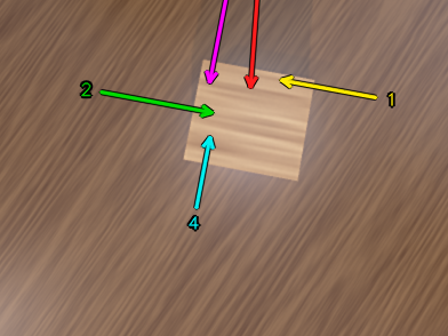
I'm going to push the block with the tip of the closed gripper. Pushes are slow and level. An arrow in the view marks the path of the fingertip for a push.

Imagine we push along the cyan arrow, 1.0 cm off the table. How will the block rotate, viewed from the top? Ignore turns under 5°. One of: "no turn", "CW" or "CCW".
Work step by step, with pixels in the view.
The push goes from (196, 207) to (209, 137).
In the view, it goes mostly up.
The center of mass is at (249, 119).
The push's line passes left of the center of mass.
Pushing up, left of the center of mass, turns it clockwise.
Answer: CW
